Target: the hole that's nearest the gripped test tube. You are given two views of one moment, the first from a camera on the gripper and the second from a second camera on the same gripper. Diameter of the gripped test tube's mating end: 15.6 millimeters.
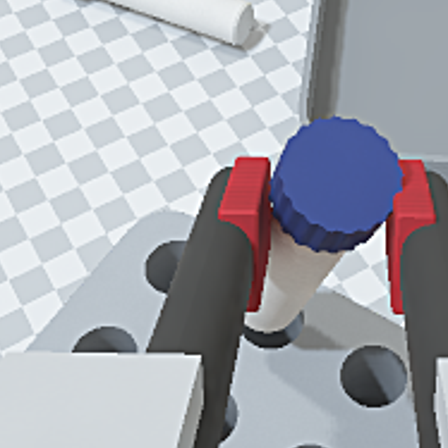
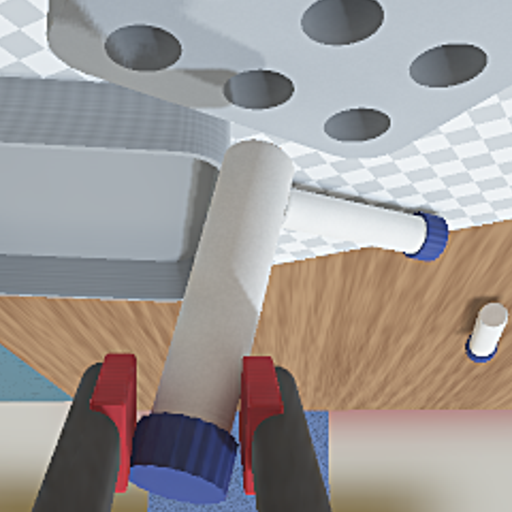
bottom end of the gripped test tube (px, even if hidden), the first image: (266, 299)
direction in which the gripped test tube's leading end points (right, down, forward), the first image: [-0.23, 0.34, 0.91]
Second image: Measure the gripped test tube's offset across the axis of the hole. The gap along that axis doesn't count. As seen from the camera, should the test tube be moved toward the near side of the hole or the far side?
far
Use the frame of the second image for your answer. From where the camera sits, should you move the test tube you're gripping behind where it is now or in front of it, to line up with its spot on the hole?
Behind
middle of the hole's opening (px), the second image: (258, 90)
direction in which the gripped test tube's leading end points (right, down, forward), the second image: [0.23, -0.90, 0.38]
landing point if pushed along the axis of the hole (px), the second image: (260, 78)
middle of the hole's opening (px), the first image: (271, 319)
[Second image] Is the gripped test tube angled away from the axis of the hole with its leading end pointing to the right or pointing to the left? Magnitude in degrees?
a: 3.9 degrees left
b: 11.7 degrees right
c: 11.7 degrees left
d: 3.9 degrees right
b
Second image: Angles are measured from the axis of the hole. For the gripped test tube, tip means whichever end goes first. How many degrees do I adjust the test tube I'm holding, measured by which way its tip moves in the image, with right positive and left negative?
-11.7°
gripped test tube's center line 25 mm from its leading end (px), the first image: (285, 268)
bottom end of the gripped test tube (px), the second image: (259, 162)
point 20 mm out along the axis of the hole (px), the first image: (267, 280)
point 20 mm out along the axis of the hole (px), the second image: (258, 172)
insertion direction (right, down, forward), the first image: [-0.01, 0.54, 0.84]
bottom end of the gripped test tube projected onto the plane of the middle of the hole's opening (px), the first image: (270, 337)
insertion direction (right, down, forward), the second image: [0.02, -0.98, 0.18]
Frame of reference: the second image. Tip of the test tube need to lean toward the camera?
Yes
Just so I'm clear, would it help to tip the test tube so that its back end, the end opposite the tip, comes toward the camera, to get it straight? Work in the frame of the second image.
No
